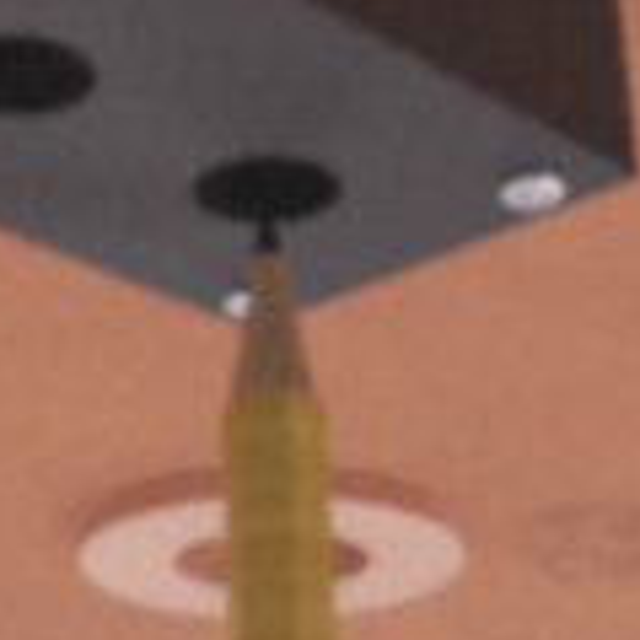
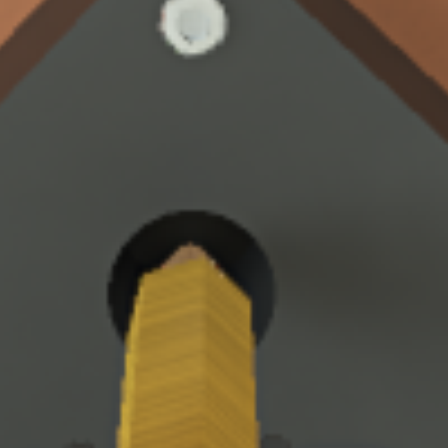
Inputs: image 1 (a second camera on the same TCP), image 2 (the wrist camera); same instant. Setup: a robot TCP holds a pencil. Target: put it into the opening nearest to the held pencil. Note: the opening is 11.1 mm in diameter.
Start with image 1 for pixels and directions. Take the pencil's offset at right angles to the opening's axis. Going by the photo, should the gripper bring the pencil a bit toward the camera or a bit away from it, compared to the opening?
A bit toward the camera, 3 mm.
